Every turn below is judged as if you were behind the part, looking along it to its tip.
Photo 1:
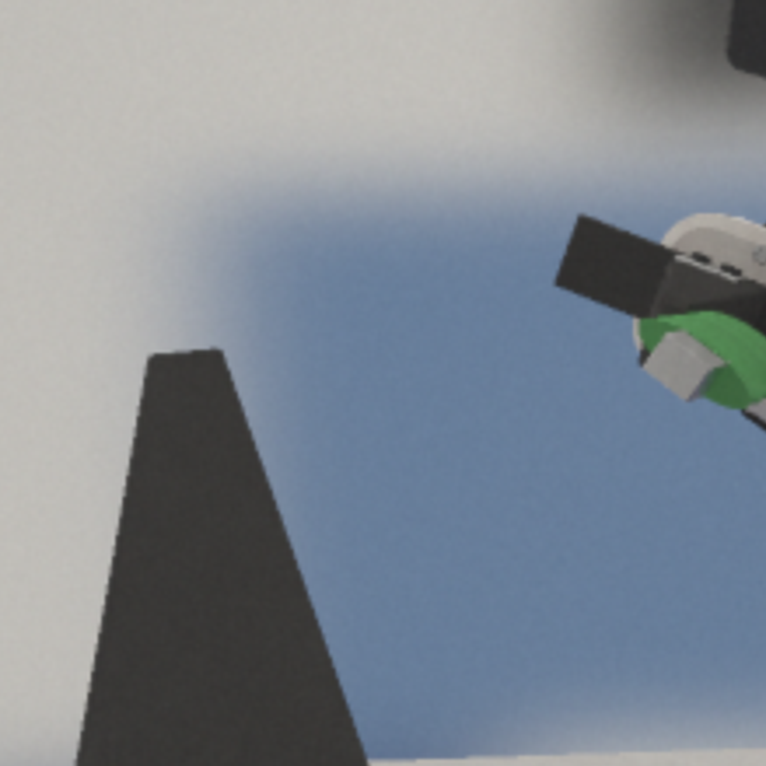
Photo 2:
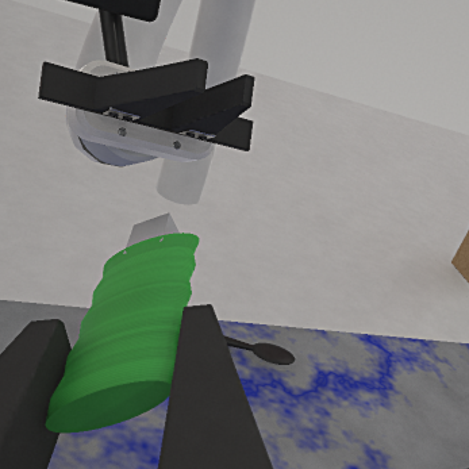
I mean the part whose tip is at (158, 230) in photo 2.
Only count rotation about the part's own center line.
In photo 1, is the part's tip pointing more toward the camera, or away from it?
Toward
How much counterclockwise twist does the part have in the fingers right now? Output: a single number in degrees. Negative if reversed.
15
